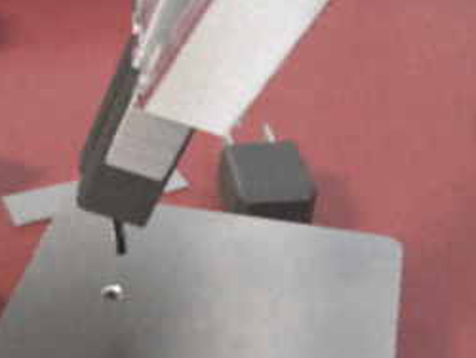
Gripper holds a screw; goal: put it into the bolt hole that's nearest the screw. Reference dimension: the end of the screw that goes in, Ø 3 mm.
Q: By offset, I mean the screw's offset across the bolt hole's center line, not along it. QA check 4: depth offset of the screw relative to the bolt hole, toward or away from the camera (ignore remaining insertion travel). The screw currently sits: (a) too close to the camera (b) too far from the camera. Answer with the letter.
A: a

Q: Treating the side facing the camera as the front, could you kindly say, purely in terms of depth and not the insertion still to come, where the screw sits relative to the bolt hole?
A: In front of it

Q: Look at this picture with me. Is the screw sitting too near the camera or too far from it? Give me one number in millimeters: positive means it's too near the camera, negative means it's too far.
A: +2 mm

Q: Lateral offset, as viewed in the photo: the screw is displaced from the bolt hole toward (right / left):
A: Right

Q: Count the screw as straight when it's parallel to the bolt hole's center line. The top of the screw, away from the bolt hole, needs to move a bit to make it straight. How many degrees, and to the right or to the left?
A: 7° to the right
